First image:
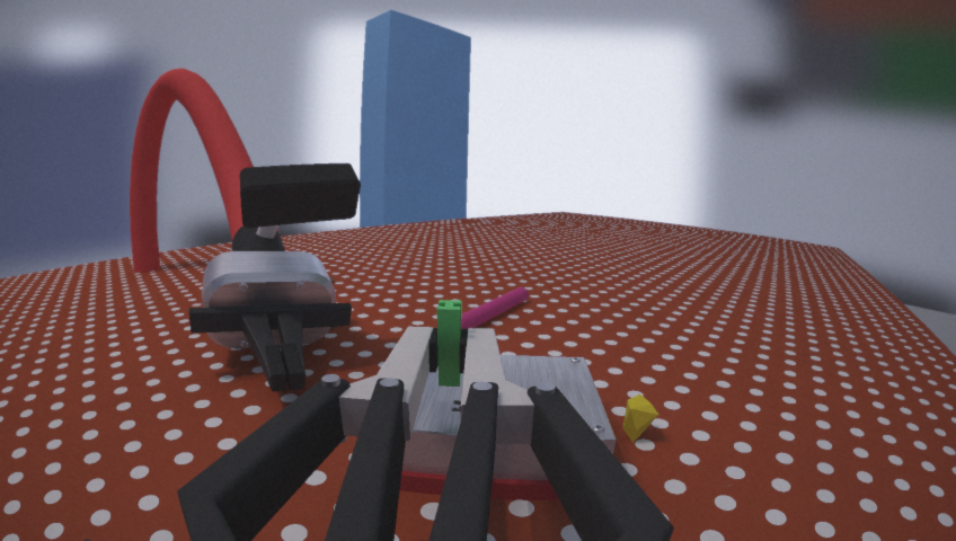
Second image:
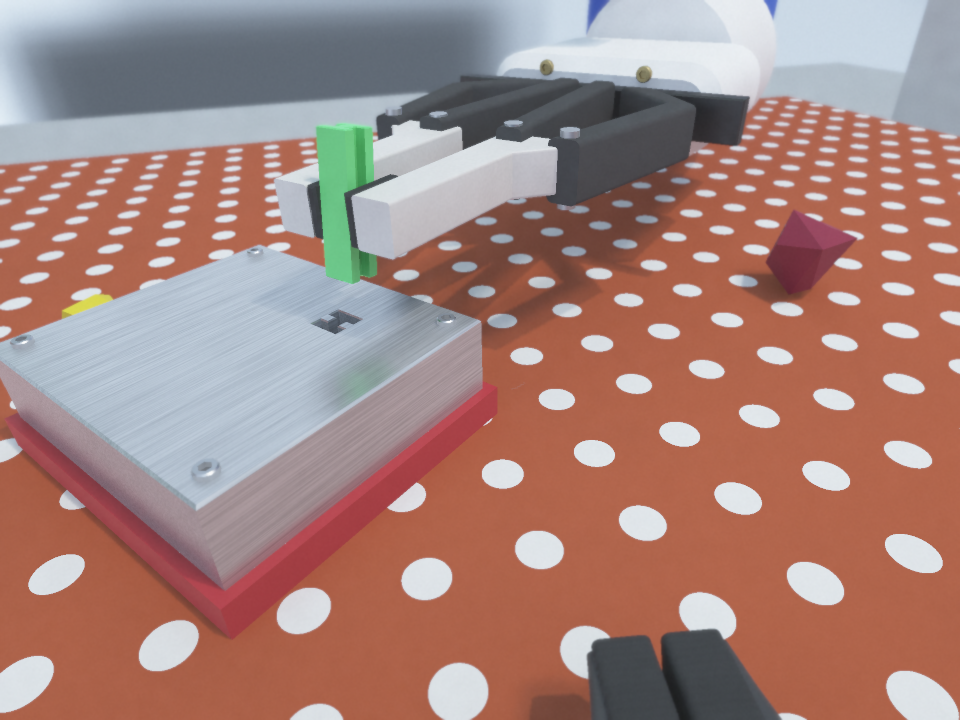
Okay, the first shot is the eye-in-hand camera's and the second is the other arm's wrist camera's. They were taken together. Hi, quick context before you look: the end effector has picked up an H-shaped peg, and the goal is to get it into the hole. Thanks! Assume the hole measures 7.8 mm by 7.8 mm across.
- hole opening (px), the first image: (463, 406)
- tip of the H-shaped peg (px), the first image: (450, 380)
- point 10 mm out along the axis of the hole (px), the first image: (463, 382)
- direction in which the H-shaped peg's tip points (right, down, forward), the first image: [-0.02, 0.95, 0.32]
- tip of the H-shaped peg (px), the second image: (351, 276)
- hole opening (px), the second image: (336, 321)
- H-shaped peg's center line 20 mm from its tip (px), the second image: (347, 180)
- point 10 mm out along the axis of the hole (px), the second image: (330, 280)
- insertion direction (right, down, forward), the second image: [0.02, 0.85, 0.53]
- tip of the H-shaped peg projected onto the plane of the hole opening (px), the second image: (358, 323)
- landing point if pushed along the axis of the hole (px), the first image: (450, 408)
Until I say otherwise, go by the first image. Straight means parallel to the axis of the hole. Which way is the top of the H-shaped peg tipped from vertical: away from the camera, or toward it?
toward
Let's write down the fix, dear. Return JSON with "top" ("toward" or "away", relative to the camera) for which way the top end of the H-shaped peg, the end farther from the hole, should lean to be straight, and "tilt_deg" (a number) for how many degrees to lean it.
{"top": "away", "tilt_deg": 7}
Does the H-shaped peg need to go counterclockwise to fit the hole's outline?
No
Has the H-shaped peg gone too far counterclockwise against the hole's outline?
Yes
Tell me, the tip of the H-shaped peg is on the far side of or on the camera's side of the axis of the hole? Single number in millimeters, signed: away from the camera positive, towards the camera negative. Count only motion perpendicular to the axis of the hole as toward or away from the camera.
-1.5
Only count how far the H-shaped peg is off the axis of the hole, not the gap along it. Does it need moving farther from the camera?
Yes.
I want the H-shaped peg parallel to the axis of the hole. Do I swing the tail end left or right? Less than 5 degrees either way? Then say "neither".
neither
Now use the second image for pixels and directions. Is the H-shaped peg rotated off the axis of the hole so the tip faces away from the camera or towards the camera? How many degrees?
4 degrees towards
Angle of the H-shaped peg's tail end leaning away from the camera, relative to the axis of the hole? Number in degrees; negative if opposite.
4
